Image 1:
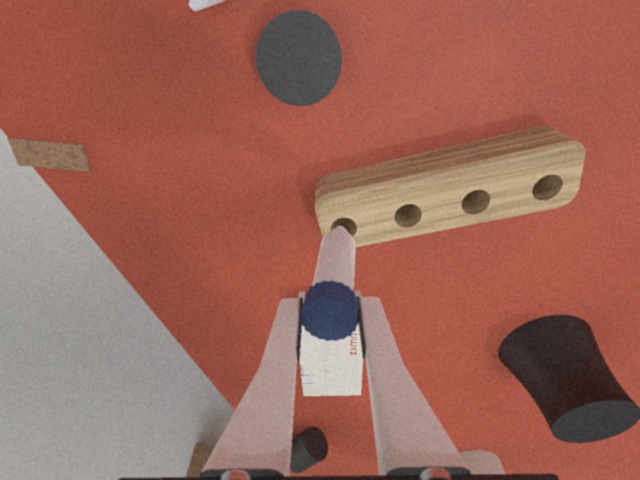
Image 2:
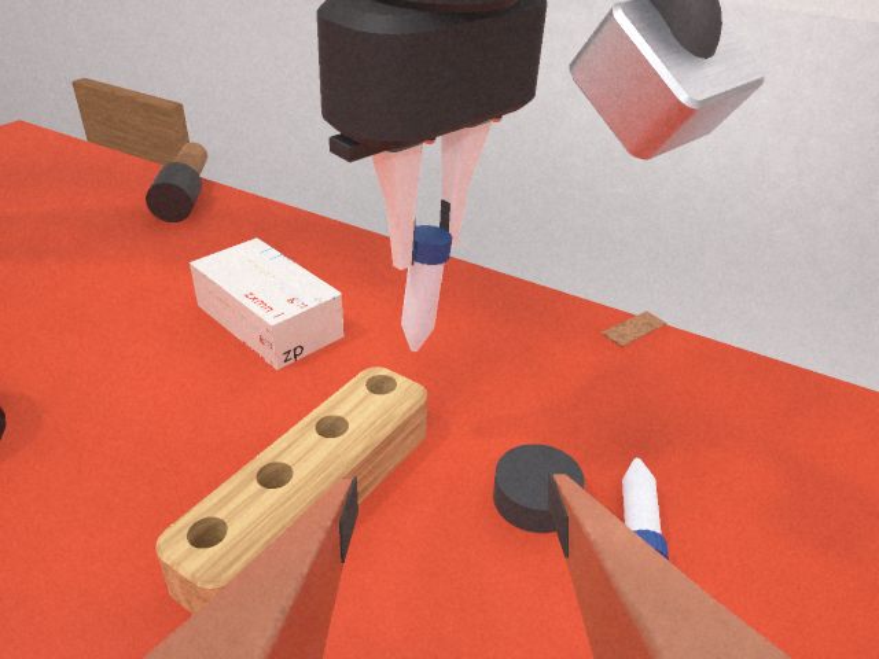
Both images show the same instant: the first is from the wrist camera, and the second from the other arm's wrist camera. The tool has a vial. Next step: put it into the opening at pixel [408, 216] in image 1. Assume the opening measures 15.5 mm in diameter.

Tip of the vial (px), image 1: x=340, y=229
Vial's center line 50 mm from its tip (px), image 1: x=330, y=303
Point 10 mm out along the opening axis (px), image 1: x=412, y=225
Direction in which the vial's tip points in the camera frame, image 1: [0.11, -0.52, 0.85]
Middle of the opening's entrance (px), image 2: x=331, y=426
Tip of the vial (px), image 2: x=414, y=349
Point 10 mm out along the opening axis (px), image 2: x=330, y=410
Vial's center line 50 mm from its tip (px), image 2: x=428, y=252
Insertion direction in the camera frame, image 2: [-0.03, 0.81, 0.58]
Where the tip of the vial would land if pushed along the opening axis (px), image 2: x=413, y=401
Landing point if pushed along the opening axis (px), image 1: x=337, y=197
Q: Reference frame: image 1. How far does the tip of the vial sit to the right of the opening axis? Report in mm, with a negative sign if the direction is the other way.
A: -34.6
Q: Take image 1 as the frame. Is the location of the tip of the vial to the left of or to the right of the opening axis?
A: Left
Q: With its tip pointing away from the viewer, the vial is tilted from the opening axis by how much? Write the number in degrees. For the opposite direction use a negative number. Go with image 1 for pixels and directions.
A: 4
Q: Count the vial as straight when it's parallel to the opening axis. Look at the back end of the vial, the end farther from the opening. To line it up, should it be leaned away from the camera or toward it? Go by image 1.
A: Away
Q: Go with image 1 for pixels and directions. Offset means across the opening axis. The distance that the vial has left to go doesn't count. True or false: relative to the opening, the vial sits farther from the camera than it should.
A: False
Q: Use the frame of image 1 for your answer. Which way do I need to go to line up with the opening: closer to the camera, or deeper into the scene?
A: Deeper into the scene.
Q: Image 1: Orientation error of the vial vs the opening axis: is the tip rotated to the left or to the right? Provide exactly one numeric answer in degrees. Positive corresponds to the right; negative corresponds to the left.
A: 5
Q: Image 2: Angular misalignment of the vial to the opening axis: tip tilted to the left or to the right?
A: Left
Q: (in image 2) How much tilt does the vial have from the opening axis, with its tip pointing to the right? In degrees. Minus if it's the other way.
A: -6
